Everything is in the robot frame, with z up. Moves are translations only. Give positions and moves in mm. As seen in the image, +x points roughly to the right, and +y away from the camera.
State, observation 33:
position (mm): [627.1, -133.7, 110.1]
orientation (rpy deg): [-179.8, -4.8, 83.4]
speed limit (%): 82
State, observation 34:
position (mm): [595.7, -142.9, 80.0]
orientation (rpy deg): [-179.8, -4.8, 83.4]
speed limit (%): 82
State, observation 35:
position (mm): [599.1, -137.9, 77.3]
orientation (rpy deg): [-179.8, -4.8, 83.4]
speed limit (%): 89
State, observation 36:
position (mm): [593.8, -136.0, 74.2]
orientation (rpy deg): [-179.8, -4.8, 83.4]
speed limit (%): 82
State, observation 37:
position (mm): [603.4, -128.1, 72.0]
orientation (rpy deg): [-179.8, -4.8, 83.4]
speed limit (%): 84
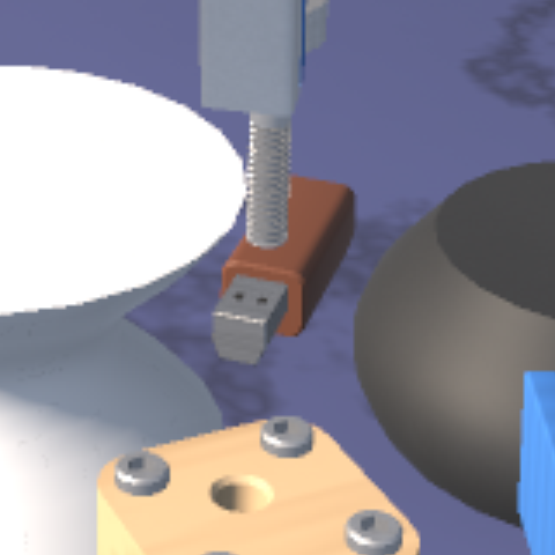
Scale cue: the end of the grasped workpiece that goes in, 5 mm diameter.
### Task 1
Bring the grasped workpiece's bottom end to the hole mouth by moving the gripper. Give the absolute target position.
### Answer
[601.7, -135.8, 43.2]
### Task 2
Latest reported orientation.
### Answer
[-179.8, -4.8, 83.4]
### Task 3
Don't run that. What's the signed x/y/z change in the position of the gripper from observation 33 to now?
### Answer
[-23.7, 5.6, -38.1]
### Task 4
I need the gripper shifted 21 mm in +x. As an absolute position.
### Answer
[624.4, -128.1, 72.0]
